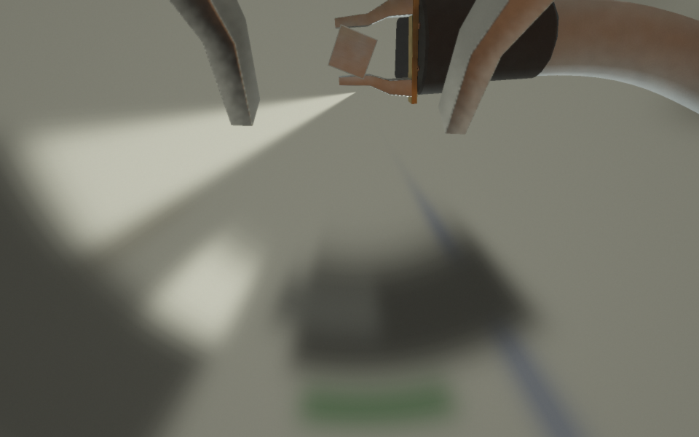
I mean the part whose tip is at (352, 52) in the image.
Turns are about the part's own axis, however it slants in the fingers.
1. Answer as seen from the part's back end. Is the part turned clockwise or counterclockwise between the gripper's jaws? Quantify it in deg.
Counterclockwise, 24°
